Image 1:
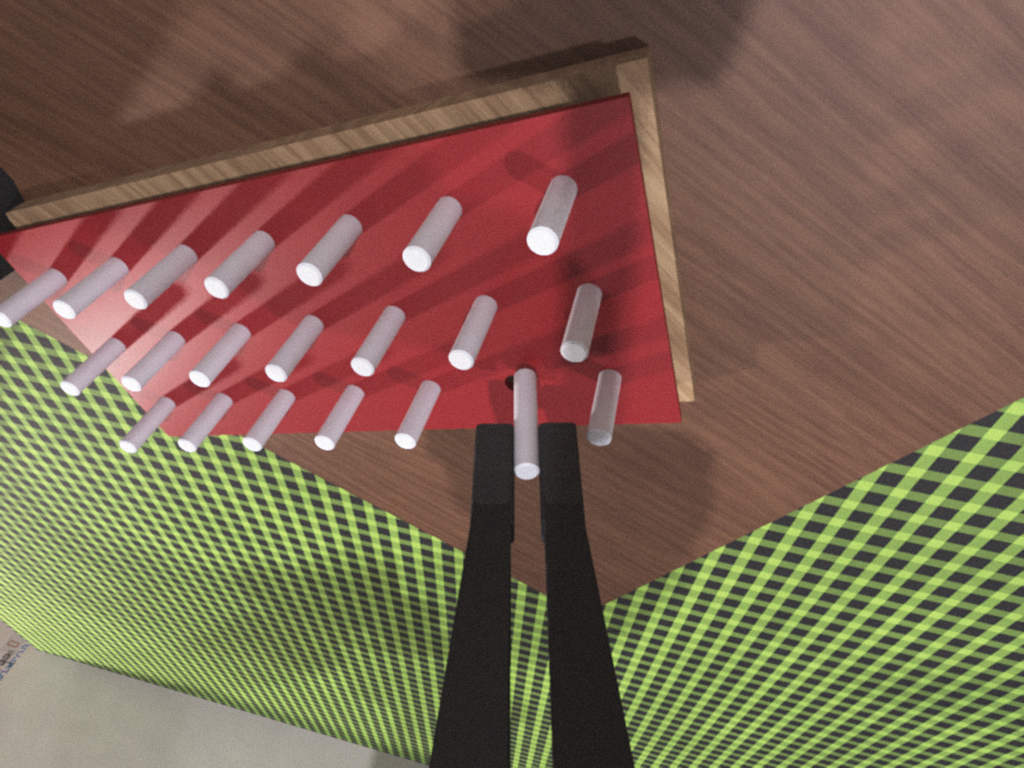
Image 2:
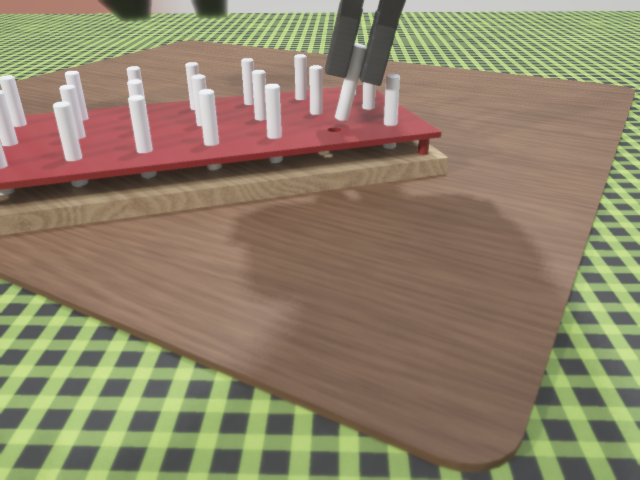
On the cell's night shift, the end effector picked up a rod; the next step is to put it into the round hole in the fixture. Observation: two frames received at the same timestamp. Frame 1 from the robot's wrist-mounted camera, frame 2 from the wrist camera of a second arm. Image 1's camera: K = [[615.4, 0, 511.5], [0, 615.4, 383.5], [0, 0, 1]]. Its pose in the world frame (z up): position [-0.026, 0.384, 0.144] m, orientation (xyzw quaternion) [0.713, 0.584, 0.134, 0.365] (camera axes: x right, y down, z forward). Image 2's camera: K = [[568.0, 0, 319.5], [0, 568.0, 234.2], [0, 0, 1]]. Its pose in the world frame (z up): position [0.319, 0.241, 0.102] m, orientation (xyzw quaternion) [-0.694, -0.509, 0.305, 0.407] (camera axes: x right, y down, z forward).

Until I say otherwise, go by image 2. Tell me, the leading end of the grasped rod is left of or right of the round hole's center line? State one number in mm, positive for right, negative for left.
3
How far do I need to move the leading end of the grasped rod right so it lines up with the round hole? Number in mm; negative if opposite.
-3
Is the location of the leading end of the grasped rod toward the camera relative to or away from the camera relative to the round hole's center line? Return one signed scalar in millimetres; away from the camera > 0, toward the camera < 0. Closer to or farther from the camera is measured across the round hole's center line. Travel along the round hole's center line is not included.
7
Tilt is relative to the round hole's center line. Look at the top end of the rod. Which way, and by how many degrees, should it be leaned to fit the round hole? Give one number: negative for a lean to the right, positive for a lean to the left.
+13°
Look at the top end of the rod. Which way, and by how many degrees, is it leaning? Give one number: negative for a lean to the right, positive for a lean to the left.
-13°
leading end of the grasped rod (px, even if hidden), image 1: (525, 375)
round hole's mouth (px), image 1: (515, 383)
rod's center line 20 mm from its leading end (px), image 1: (525, 429)
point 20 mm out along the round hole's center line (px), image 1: (497, 434)
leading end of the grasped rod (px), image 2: (341, 119)
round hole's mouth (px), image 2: (334, 129)
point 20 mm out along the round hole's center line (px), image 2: (334, 85)
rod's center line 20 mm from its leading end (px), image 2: (352, 76)
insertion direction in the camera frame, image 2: [0.01, 0.88, 0.48]
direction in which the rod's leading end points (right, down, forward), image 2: [-0.22, 0.86, 0.47]
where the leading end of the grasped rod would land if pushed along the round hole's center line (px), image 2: (341, 125)
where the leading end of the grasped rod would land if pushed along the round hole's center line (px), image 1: (527, 368)
